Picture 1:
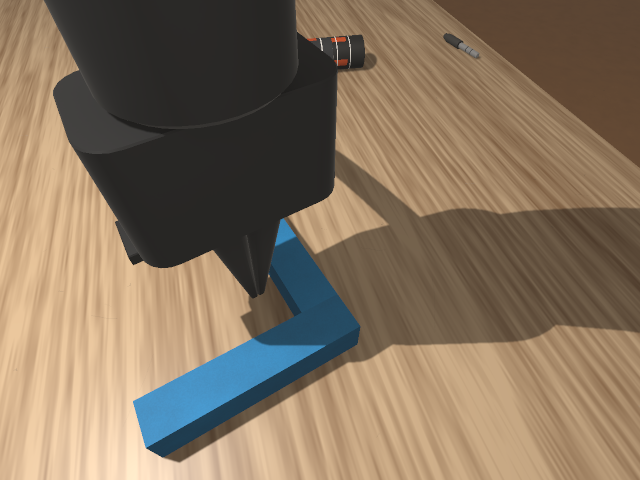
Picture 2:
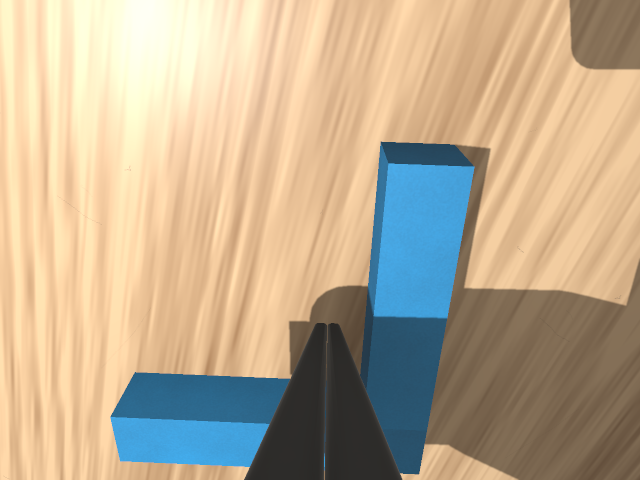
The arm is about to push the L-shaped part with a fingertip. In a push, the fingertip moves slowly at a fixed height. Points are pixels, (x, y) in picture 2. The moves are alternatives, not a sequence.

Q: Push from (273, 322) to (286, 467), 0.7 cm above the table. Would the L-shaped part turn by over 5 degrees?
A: Yes

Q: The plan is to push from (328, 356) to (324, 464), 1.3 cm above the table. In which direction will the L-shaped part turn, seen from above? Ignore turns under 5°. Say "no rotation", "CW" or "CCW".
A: no rotation

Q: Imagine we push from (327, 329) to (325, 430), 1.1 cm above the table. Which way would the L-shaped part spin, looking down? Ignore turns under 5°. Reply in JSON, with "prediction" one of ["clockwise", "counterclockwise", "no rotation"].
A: {"prediction": "no rotation"}

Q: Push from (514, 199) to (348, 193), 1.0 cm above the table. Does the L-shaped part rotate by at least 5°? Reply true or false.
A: true

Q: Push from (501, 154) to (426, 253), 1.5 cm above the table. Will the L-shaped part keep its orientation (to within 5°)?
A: No

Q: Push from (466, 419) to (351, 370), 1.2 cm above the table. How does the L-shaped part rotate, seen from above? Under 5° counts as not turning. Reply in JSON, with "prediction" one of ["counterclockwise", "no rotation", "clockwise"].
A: {"prediction": "no rotation"}

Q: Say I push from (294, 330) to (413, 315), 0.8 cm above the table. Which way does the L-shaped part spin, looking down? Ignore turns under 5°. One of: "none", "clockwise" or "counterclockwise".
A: clockwise
